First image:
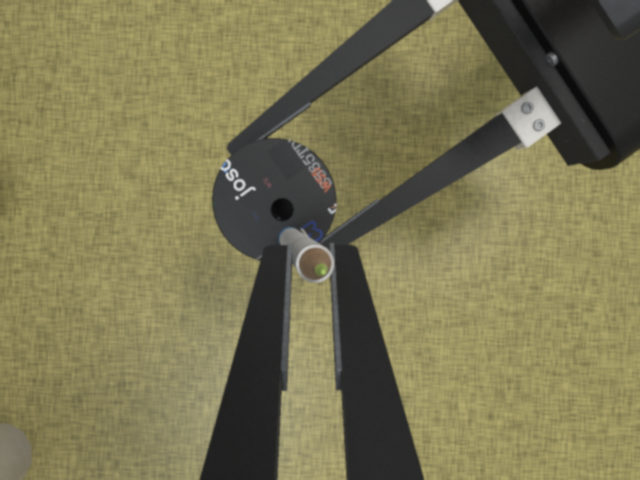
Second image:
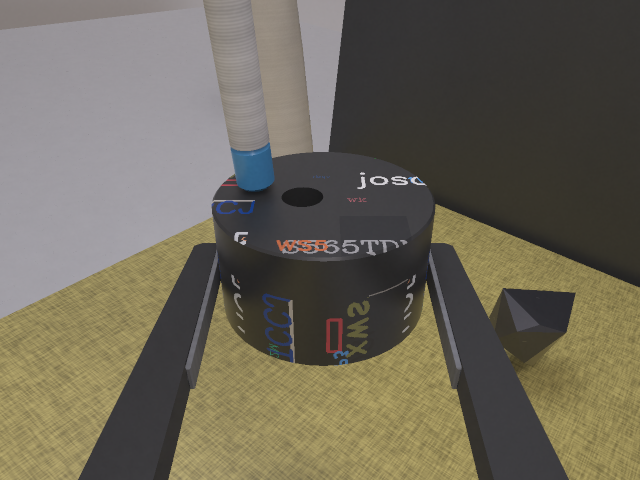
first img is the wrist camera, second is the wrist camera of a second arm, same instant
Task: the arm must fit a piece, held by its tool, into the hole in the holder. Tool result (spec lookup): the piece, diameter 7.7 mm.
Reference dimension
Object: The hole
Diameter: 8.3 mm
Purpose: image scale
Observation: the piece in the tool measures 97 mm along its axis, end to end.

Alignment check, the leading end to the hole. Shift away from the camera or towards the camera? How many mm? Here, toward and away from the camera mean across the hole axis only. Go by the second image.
towards, 4.6 mm

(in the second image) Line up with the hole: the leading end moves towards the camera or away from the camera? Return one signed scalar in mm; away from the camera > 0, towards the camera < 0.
-4.6

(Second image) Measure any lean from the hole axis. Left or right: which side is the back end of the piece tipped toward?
Left

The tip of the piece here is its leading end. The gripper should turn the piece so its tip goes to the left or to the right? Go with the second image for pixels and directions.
So the tip goes to the left.

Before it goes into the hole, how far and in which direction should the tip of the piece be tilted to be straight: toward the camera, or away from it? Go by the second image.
4.4° toward the camera

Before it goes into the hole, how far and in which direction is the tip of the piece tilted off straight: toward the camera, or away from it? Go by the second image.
4.4° away from the camera

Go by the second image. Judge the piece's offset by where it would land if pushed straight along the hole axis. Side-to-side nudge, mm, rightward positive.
9.1 mm

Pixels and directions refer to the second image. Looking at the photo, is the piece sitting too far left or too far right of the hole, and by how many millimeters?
Too far left, 9.1 mm
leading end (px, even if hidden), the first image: [289, 237]
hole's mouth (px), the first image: [282, 209]
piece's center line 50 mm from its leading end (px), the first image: [301, 249]
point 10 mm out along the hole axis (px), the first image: [280, 210]
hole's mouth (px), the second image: [302, 196]
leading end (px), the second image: [256, 184]
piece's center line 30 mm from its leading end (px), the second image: [232, 33]
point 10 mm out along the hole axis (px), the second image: [301, 150]
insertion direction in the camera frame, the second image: [0.00, 0.84, 0.55]
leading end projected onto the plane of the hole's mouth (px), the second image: [256, 188]
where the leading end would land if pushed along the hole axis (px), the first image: [289, 237]
